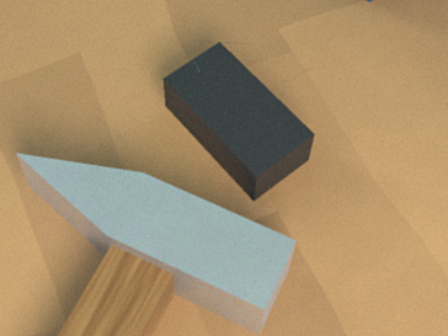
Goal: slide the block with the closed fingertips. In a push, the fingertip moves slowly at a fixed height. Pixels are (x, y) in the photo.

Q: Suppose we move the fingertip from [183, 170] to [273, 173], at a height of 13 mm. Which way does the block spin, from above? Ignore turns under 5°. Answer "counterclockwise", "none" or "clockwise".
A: counterclockwise

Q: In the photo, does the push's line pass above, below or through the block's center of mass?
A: Below it

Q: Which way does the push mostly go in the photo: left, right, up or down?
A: right
